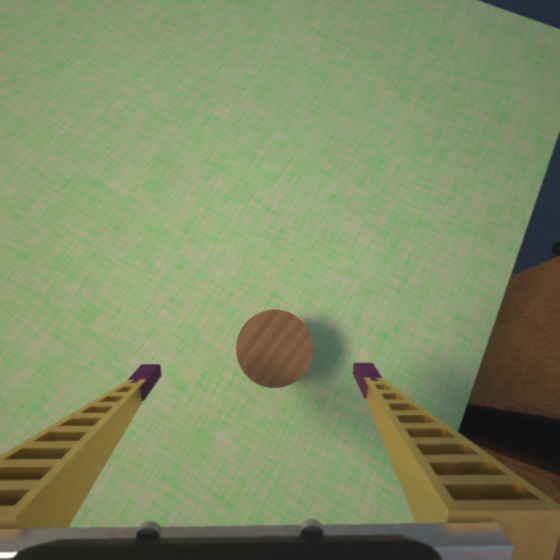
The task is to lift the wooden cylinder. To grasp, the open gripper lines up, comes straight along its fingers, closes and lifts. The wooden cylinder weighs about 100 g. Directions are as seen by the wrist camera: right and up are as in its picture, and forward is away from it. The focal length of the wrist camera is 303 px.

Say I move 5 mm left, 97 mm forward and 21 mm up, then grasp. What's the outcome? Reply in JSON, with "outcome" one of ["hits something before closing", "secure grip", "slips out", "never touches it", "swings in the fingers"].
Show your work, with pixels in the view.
Open fingertips: (201, 309) and (318, 309)
Their height above the table: 53 mm
Way in: clear.
The fingers overlap it by 15 mm from their tips.
They meet a corner or a slope.
That's too steep for friction to hold.
Answer: {"outcome": "slips out"}

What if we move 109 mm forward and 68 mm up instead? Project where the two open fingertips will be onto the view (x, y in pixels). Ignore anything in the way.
(210, 252) and (322, 252)

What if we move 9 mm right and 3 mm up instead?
(180, 365) and (371, 363)
